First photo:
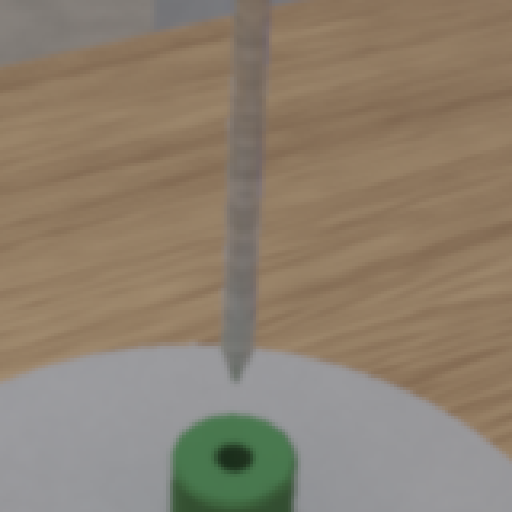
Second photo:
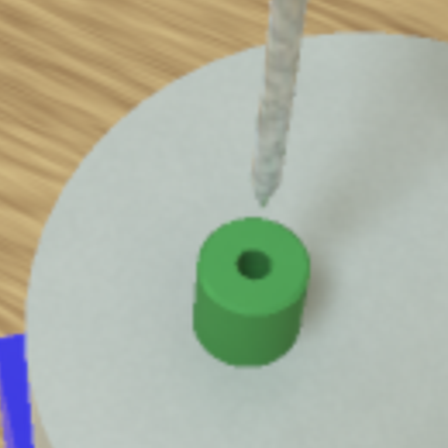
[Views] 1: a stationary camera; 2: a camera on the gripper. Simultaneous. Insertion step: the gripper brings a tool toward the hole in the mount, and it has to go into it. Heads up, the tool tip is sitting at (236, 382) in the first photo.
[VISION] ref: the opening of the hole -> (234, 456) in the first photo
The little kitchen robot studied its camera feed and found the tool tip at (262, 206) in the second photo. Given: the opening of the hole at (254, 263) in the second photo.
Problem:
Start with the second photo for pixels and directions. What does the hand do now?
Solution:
It's lined up and straight, so push it straight in.
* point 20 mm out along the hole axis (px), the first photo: (242, 262)
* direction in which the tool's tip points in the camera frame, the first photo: [-0.09, 0.70, 0.71]
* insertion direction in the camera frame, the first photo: [-0.09, 0.70, 0.71]
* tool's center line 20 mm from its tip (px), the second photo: (285, 28)
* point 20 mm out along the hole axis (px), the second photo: (275, 103)
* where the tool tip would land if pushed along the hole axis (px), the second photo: (254, 264)
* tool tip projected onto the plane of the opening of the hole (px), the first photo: (233, 456)
